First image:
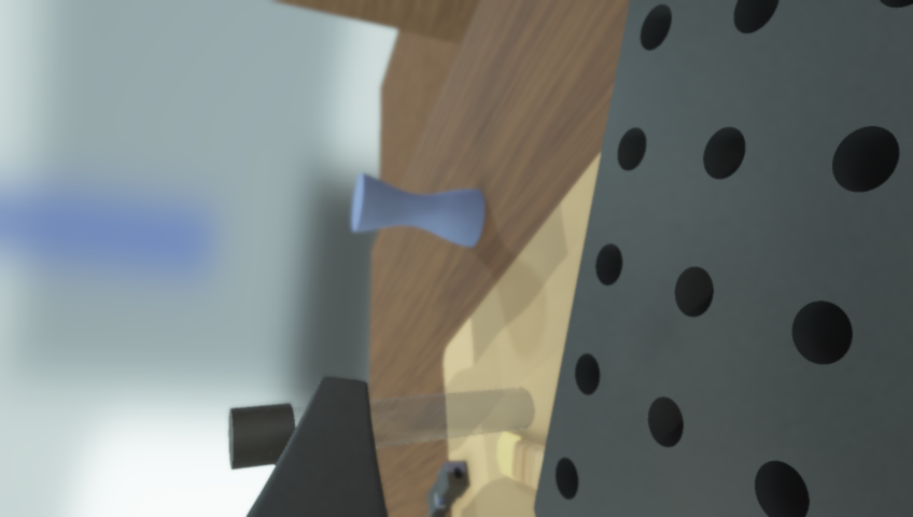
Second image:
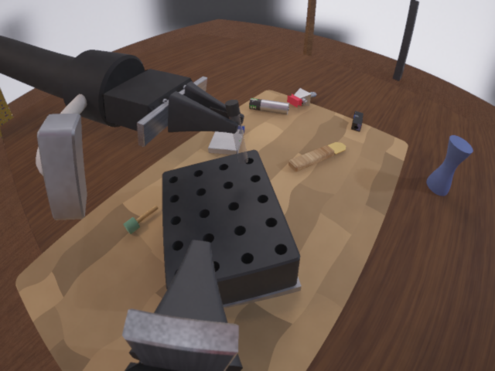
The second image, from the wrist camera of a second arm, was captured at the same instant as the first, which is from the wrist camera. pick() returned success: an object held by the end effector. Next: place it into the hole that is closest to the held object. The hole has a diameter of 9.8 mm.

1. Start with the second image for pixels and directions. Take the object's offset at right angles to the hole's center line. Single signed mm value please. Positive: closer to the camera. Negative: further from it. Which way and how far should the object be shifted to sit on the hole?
3.6
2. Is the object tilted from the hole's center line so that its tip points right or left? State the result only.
right
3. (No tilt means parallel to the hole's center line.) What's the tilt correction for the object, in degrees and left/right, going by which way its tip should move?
2° left
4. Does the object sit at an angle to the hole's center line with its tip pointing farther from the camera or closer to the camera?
closer
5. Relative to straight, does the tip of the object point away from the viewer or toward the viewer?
toward
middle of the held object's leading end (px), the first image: [525, 407]
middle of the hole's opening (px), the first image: [587, 374]
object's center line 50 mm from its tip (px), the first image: [284, 433]
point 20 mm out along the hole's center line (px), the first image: [513, 372]
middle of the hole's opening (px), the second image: [255, 178]
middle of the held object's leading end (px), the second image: [243, 161]
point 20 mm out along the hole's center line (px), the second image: [253, 163]
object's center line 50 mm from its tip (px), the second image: [233, 112]
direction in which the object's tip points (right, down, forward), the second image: [0.15, 0.73, 0.67]
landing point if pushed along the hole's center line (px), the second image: [246, 177]
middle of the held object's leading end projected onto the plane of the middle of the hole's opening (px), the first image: [603, 406]
